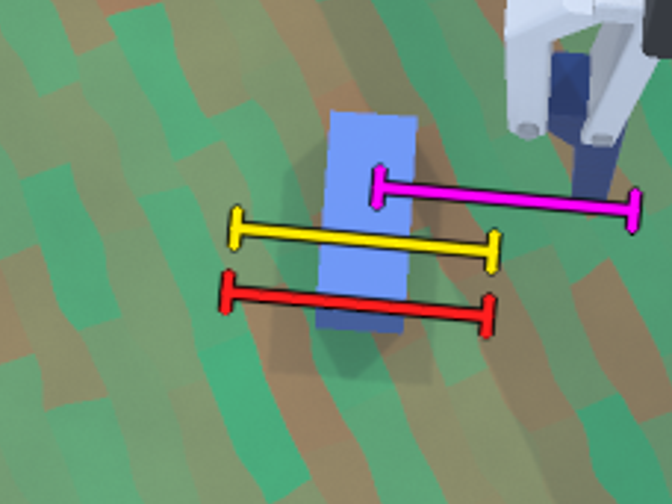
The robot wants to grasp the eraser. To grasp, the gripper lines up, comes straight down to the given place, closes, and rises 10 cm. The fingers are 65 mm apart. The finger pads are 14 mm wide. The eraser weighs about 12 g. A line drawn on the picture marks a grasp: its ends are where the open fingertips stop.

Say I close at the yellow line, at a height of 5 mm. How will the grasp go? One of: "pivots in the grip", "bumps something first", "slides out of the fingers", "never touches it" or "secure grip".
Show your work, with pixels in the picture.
Open fingertips: (235, 228) and (493, 251)
Way in: clear.
The fingers overlap it by 7 mm from their tips.
Width at the pads: 21 mm
Once gripped, the pads press on it head-on.
Weight: about 12 g
Center of mass: (366, 221), 5 mm horizontally from the middle of where it's gripped
The pads can hold that.
Answer: secure grip
